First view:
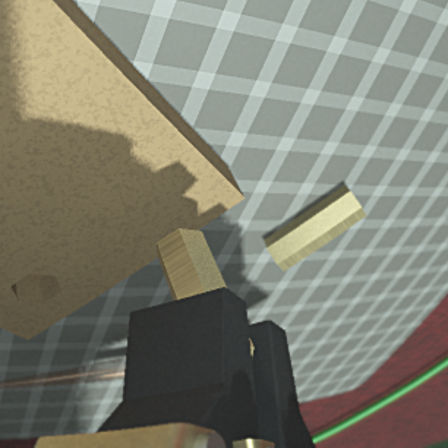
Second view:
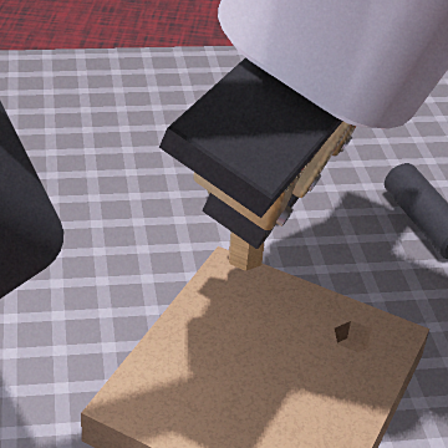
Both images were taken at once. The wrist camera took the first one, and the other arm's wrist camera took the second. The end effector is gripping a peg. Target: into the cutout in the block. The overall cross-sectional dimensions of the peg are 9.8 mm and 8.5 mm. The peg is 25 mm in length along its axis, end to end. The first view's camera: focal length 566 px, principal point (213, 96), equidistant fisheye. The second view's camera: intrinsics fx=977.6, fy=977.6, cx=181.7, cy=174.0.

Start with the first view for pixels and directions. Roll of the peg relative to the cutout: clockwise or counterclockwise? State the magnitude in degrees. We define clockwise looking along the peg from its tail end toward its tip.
1° clockwise
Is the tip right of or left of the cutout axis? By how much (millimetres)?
29.4 mm right
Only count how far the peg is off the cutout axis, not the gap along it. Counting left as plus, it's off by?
-29.4 mm
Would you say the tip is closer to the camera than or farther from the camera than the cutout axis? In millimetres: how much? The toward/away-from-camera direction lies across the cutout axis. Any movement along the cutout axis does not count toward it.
15.3 mm closer
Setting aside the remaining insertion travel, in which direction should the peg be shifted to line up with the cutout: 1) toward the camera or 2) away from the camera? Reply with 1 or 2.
2
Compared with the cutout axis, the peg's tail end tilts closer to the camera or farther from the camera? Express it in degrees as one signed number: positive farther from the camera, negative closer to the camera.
0
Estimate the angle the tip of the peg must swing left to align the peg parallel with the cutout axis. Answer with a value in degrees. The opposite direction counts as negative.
0
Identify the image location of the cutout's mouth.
(36, 288)
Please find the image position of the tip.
(179, 245)
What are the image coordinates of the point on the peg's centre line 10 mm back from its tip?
(197, 287)
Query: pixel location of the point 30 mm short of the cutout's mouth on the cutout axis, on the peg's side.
(60, 418)
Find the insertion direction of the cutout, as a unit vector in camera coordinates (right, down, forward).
[-0.33, -0.56, 0.76]
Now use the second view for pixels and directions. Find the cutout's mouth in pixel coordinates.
(354, 336)
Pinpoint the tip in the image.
(245, 258)
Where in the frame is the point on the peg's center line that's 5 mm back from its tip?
(246, 244)
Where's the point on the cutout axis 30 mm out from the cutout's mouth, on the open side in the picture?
(374, 247)
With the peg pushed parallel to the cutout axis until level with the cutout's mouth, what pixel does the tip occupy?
(242, 284)
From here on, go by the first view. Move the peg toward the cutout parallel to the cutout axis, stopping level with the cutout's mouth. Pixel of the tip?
(165, 209)
